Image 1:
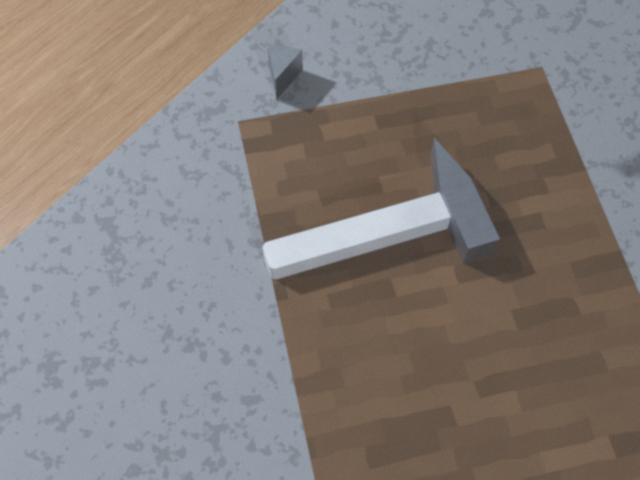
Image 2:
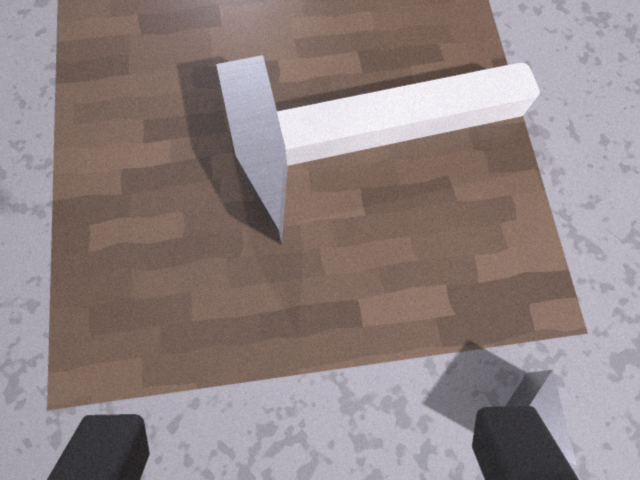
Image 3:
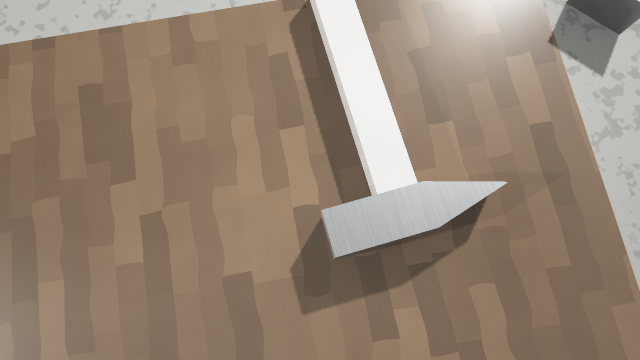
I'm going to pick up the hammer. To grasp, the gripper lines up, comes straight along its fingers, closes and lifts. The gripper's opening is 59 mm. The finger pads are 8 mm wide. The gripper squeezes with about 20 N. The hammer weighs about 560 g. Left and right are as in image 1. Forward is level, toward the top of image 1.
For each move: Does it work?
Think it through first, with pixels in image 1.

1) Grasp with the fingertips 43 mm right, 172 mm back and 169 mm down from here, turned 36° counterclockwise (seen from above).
Open fingertips: (434, 255) and (483, 214)
Their height above the table: 8 mm
Way in: a finger hits the hammer at (473, 183).
Answer: No.
